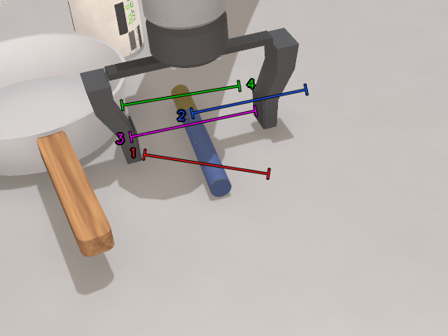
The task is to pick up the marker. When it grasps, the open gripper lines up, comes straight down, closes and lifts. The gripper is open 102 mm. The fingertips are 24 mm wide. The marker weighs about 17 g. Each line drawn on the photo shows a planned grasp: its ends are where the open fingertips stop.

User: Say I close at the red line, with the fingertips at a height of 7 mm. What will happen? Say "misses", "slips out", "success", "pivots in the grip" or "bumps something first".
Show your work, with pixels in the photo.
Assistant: Open fingertips: (144, 154) and (268, 173)
Way in: clear.
The fingers overlap it by 9 mm from their tips.
Width at the pads: 31 mm
Once gripped, the pads press on it head-on.
Weight: about 17 g
Center of mass: (198, 135), 40 mm horizontally from the middle of where it's gripped
The pads can hold that.
Answer: success
